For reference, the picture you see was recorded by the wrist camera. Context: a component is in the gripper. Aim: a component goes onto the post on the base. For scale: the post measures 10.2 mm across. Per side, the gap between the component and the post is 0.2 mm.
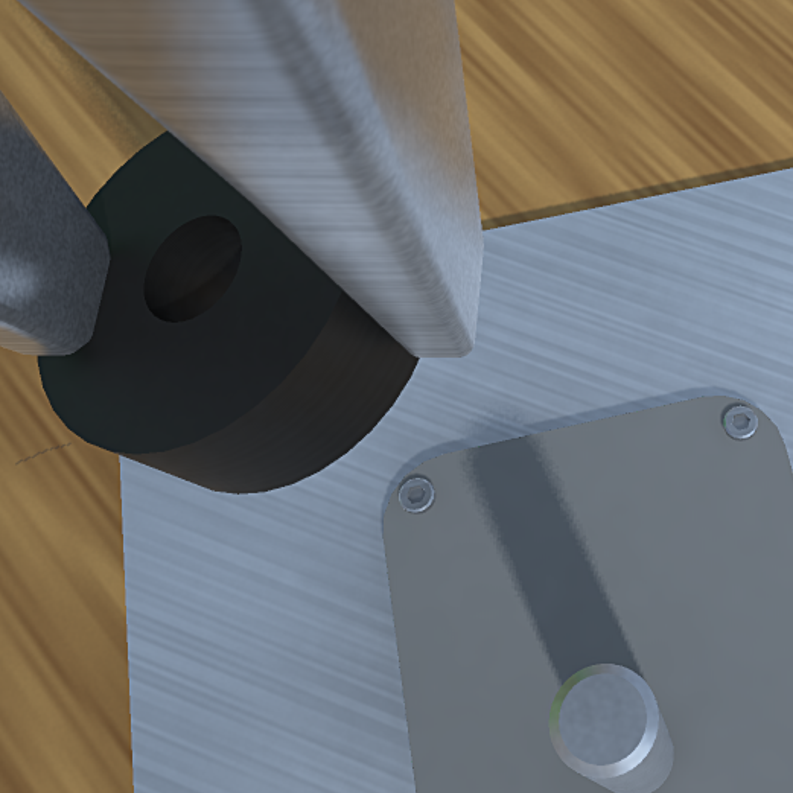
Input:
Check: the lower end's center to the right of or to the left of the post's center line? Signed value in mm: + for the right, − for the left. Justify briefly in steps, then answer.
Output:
Lower end at (285, 324), post at (602, 718)
Gap along the axis ≈ 6.0 mm
Pushed straight on, it lands at (305, 347)
Its miss has a component of 332.0 px to the left
Scale that way ≈ 10.26 px/mm
Offset = 332.0 / 10.26 = 32.4 mm
So: -32.4

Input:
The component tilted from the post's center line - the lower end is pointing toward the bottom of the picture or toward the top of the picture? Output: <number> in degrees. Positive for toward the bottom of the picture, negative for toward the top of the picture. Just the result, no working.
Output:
1

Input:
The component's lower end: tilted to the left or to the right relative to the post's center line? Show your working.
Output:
Lower end at (285, 324)
10 mm back along its center line: (214, 281)
If it were straight, that would be at (249, 279)
The difference has a component of 37.5 px to the left
At about 10.98 px/mm, that's 37.5 / 10.98 = 3.4 mm
Its top leans asin(3.4 / 10) = 20° that way, so its lower end points to the right
So: right

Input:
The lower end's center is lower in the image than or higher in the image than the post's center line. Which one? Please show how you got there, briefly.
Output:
Lower end at (285, 324), post at (602, 718)
Gap along the axis ≈ 6.0 mm
Pushed straight on, it lands at (305, 347)
Its miss has a component of 370.6 px toward the top of the picture
Scale that way ≈ 10.07 px/mm
Offset = 370.6 / 10.07 = 36.8 mm
So: higher
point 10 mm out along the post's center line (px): (592, 707)
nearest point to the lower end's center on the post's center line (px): (596, 712)
